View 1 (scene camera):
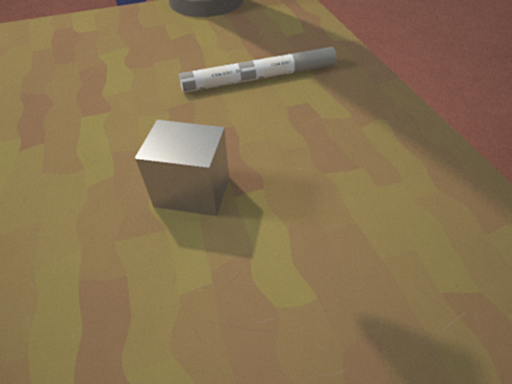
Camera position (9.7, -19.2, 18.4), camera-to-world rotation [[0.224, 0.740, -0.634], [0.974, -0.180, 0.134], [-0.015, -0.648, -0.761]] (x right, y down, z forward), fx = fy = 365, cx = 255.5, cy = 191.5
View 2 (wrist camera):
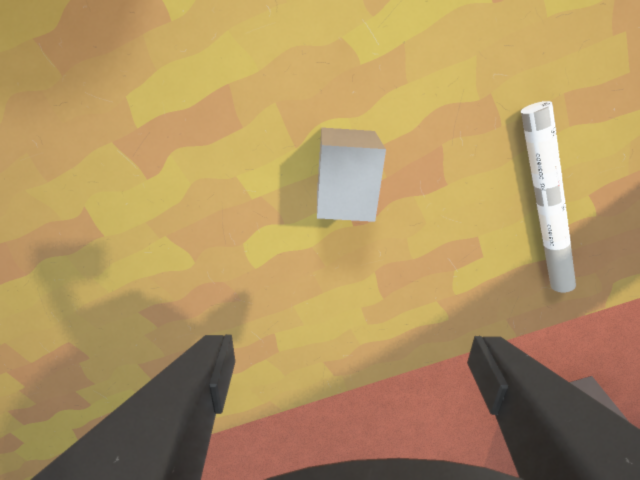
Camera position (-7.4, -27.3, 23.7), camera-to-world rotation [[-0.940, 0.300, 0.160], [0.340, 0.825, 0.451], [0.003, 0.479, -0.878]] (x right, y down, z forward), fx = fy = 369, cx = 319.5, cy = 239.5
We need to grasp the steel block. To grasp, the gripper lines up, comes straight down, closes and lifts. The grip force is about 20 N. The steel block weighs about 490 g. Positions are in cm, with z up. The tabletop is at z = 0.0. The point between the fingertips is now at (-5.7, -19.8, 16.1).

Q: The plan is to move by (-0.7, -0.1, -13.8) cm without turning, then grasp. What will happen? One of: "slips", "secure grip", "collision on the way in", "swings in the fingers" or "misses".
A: secure grip

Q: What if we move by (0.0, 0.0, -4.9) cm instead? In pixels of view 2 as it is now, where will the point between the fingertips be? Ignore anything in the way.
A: (342, 257)

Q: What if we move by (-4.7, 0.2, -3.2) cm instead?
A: (478, 248)
